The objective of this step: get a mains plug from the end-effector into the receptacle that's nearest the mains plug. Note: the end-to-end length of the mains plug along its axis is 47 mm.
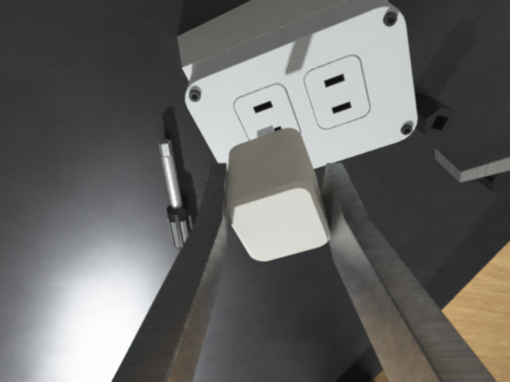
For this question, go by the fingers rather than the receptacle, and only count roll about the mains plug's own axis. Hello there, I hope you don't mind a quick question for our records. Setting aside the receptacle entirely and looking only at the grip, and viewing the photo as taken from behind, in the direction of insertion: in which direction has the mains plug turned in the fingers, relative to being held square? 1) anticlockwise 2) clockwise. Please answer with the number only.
1
